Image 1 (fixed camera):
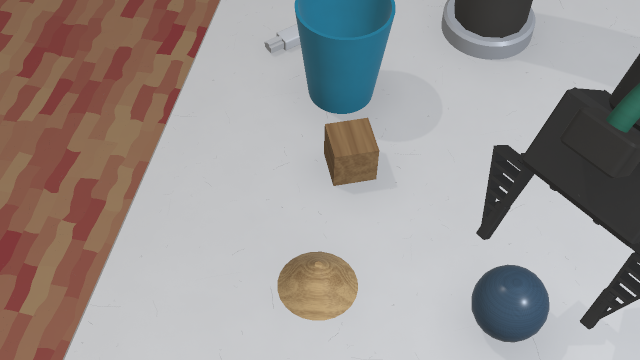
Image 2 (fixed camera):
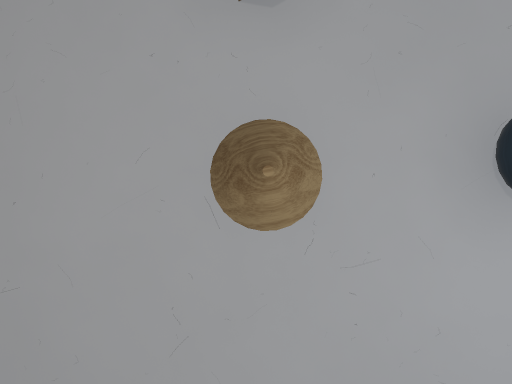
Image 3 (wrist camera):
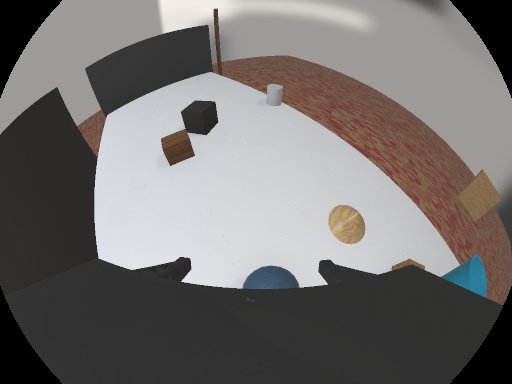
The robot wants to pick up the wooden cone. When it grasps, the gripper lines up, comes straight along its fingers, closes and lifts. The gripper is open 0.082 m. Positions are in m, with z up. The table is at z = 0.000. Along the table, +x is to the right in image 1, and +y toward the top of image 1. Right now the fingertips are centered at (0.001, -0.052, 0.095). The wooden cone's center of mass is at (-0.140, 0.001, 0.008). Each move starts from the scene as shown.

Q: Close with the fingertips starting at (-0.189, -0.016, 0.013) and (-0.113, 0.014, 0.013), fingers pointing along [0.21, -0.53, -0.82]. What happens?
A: It slips out of the fingers as they lift.

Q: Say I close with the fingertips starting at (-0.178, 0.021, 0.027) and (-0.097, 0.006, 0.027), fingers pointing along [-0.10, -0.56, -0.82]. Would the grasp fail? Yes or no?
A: Yes
